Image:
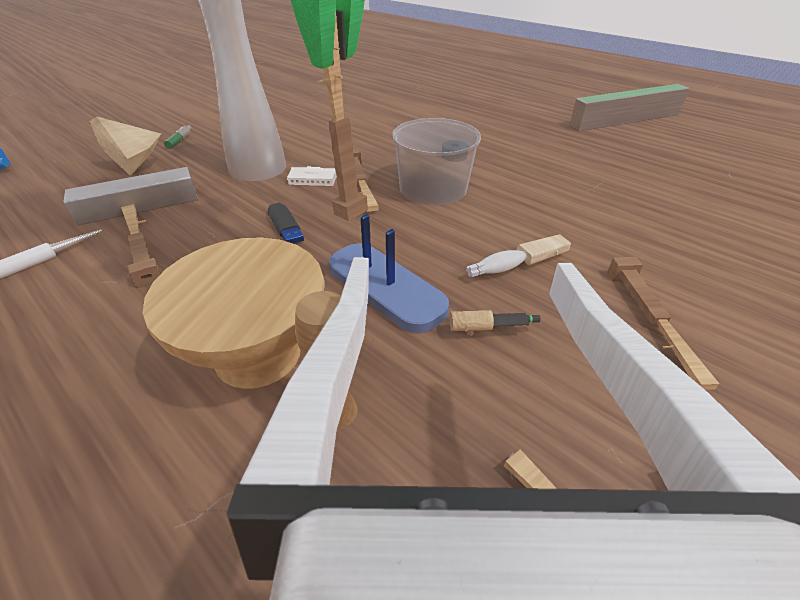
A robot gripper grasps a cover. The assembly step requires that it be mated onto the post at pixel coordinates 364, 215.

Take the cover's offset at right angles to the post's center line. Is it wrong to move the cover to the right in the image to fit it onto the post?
No
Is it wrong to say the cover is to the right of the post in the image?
Yes
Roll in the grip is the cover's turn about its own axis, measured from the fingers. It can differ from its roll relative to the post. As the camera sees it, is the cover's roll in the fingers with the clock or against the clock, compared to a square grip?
with the clock
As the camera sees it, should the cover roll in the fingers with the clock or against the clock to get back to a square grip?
against the clock
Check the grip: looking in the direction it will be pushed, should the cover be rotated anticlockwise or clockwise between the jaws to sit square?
It should be rotated anticlockwise between the jaws.
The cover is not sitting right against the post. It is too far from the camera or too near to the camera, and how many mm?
Too near to the camera, by 2.3 mm.
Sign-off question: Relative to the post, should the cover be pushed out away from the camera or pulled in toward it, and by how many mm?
Out away from the camera, 2.3 mm
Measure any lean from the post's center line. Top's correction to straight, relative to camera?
2° toward the camera.
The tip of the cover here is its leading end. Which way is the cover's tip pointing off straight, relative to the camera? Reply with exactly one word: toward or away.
toward
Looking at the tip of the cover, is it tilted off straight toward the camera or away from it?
Toward
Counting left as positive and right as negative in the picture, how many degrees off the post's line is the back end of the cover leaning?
3°
